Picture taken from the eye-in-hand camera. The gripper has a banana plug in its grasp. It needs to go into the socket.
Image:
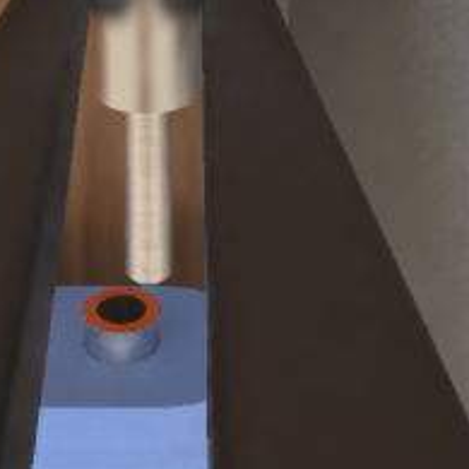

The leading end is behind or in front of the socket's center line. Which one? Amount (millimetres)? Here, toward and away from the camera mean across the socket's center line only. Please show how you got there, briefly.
Leading end at [149, 275], socket at [121, 309]
Gap along the axis ≈ 8.6 mm
Pushed straight in, it lands at [149, 360]
Its miss has a component of 51.5 px toward the viewer
Scale that way ≈ 6.63 px/mm
Offset = 51.5 / 6.63 = 7.8 mm
=> 7.8 mm in front

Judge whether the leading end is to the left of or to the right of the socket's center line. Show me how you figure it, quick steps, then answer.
Leading end at [149, 275], socket at [121, 309]
Gap along the axis ≈ 8.6 mm
Pushed straight in, it lands at [149, 360]
Its miss has a component of 27.7 px to the right
Scale that way ≈ 10.98 px/mm
Offset = 27.7 / 10.98 = 2.5 mm
=> right

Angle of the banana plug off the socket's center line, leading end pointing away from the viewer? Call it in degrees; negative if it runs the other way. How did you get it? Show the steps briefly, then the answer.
If it were straight, the banana plug would be seen about 57° from end-on
It's seen about 57° from end-on
Its tail end leans 57 - 57 = 0°
=> 0

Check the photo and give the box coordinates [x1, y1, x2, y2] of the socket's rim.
[96, 295, 146, 324]

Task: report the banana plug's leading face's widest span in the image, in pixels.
32

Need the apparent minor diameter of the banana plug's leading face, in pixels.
18

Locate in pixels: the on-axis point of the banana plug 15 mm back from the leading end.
[147, 120]

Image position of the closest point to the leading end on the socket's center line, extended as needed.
[120, 228]
